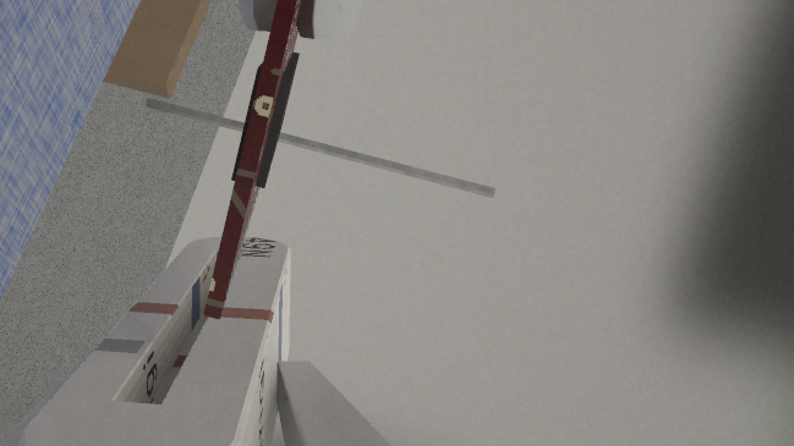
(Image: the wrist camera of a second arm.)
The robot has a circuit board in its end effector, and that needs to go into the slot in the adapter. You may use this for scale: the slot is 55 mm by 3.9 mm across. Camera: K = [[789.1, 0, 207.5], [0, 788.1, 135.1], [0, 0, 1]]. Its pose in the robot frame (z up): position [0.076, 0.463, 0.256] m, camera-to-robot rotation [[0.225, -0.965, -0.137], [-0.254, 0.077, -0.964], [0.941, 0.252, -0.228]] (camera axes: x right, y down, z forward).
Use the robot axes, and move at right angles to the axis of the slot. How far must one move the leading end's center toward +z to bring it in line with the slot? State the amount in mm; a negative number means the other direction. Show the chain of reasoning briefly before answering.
Move to the right ≈ -5.0 mm, along [0.22, -0.24, 0.95]
Move away from the viewer ≈ -7.1 mm, along [-0.05, -0.97, -0.23]
z: -5.0 × 0.95 + -7.1 × -0.23 = -3.1 mm
Answer: -3.1
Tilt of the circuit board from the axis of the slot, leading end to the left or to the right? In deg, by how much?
left, 12 deg
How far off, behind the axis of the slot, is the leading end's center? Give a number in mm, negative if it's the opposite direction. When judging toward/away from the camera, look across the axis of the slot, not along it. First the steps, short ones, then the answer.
Leading end at [239, 235], slot at [196, 303]
Gap along the axis ≈ 6.6 mm
Pushed straight in, it lands at [238, 287]
Its miss has a component of 16.8 px away from the viewer
Scale that way ≈ 2.36 px/mm
Offset = 16.8 / 2.36 = 7.1 mm
Answer: 7.1
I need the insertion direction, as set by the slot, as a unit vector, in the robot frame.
[-0.97, 0.00, 0.22]
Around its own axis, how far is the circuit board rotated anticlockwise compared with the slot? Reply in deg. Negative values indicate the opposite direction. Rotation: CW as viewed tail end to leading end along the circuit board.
2
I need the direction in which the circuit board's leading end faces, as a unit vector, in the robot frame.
[-1.00, -0.06, -0.01]
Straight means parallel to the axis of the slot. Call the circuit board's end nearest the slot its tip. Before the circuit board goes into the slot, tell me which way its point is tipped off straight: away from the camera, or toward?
Away
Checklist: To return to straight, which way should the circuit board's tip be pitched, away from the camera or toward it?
The tip should be pitched 6° toward the camera.
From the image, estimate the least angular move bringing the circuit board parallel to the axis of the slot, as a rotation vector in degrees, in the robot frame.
[-1, 13, -3]
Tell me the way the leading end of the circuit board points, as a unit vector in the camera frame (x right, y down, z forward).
[-0.22, 0.96, 0.19]
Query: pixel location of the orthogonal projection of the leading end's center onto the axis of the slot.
[197, 247]
